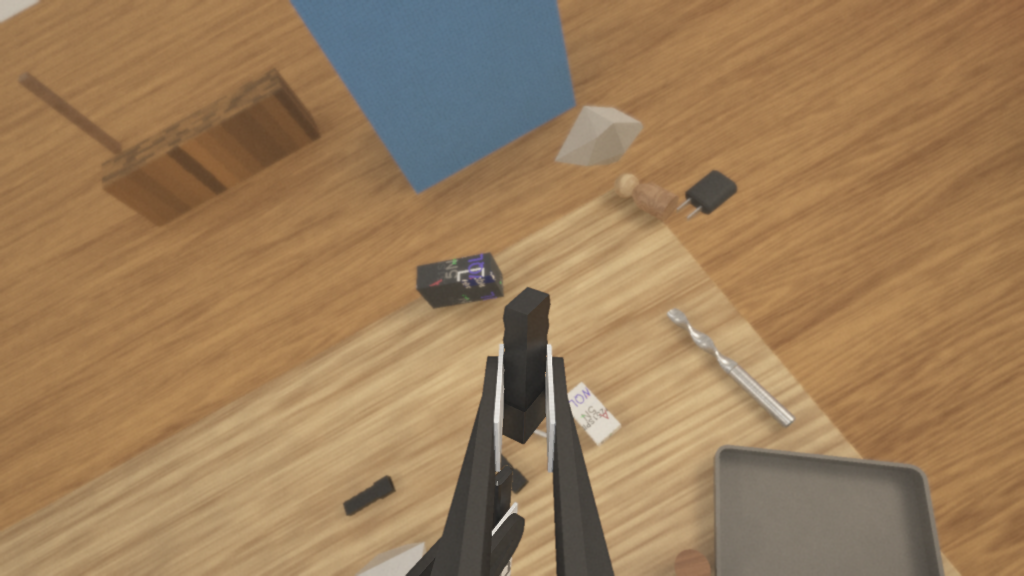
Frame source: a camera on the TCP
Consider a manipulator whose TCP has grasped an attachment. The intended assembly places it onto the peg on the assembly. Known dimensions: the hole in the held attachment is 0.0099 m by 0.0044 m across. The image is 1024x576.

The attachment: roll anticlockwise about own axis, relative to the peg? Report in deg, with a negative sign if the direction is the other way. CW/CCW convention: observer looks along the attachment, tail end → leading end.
+2
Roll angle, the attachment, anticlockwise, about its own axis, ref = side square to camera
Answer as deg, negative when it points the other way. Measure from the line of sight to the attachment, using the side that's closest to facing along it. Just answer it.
-30
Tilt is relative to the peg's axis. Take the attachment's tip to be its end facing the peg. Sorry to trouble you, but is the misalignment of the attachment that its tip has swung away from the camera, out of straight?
Yes
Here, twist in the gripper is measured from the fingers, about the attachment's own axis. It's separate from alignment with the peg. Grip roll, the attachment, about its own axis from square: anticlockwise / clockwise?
clockwise
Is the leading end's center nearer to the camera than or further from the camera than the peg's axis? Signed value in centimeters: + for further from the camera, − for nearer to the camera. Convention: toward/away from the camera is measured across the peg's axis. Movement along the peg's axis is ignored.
-0.43
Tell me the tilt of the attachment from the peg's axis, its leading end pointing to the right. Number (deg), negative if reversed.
+2
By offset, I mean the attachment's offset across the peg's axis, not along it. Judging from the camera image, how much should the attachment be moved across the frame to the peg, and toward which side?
5.3 mm toward the left
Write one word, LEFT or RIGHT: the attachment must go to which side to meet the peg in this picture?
LEFT
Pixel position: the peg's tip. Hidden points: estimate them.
(502, 472)
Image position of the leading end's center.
(523, 423)
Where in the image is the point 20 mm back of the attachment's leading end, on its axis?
(525, 370)
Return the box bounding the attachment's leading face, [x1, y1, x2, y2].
[498, 403, 548, 446]
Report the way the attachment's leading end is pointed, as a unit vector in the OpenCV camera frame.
[-0.01, 0.85, 0.53]
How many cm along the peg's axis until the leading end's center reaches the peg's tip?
2.50 cm
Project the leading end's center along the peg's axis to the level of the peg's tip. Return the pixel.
(518, 485)
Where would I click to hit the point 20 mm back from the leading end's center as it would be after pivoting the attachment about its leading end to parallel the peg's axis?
(528, 367)
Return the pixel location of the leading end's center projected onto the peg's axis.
(506, 412)
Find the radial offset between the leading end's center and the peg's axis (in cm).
0.69 cm
